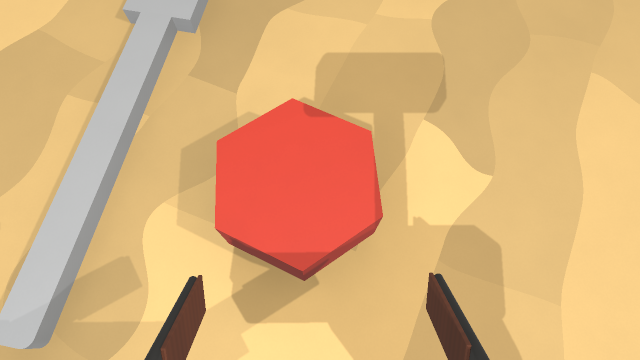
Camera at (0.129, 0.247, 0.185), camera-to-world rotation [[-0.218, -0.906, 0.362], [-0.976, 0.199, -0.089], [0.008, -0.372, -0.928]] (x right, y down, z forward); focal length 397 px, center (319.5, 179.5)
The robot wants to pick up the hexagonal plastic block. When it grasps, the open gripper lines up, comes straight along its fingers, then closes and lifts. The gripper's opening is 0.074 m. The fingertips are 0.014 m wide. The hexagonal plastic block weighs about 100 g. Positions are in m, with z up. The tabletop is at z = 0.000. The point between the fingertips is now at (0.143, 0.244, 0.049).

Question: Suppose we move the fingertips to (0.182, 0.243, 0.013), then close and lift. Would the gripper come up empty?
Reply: No

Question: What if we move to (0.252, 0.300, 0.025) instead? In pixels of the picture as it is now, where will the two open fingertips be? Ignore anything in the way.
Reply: (72, 94) and (228, 93)

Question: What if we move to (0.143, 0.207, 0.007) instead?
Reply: (314, 284) and (482, 282)

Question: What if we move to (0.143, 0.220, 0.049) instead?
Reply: (274, 277) and (493, 274)

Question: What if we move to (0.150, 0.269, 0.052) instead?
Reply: (119, 290) and (348, 287)
